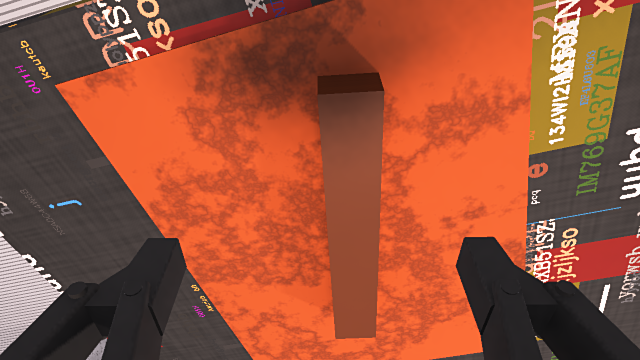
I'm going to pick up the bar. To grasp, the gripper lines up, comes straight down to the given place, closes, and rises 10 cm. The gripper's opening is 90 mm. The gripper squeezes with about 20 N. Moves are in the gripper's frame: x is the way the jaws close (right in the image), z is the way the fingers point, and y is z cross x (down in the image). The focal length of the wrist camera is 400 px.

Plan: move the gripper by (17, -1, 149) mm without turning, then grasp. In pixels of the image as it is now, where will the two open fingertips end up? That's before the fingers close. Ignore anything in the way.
(275, 73) and (420, 72)

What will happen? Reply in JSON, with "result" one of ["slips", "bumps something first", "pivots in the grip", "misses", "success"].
{"result": "slips"}

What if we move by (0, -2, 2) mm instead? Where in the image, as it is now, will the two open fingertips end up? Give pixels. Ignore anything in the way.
(183, 243) and (459, 243)

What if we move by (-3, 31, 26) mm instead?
(207, 257) and (419, 256)
